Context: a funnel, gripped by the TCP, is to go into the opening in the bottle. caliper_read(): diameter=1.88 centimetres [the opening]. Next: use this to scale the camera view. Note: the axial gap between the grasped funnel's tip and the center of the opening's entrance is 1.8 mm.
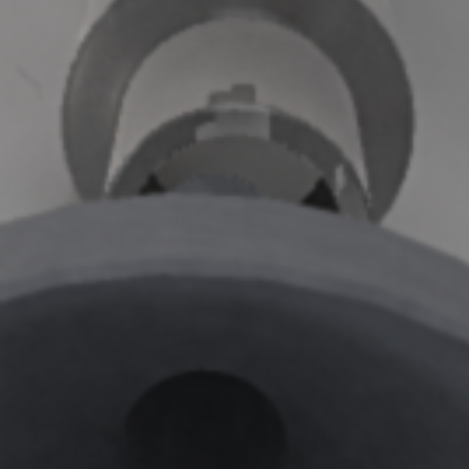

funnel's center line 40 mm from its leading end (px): (206, 410)
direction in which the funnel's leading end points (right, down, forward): [-0.01, -0.26, 0.97]
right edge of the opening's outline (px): (342, 241)
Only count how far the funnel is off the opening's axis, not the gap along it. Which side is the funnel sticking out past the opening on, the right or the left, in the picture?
left
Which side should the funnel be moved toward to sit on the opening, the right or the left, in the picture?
right
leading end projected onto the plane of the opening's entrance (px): (215, 225)
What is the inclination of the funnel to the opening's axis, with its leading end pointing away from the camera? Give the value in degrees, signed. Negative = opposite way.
0
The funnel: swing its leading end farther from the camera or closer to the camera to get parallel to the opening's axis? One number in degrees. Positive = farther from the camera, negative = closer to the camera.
0
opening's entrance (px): (236, 237)
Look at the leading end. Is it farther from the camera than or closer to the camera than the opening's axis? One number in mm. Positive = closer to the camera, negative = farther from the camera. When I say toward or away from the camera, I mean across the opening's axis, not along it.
1.1
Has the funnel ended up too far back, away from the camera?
No
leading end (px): (215, 231)
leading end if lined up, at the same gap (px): (235, 244)
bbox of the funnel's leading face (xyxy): [155, 174, 275, 288]
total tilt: 0°
